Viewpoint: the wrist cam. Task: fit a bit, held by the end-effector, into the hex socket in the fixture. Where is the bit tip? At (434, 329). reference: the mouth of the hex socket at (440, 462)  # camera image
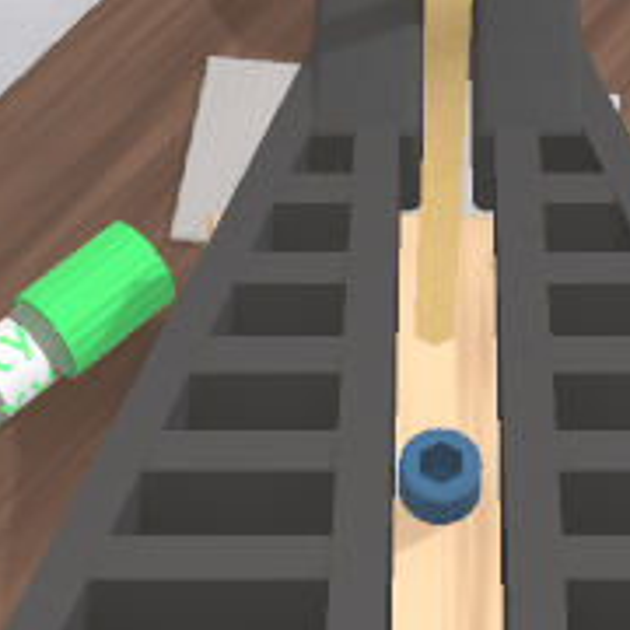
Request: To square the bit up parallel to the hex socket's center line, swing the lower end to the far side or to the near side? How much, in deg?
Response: Far side, 1°
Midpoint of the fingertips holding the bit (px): (447, 5)
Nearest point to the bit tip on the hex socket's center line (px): (445, 322)
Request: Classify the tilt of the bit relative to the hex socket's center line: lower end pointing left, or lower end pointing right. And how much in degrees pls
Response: 0°
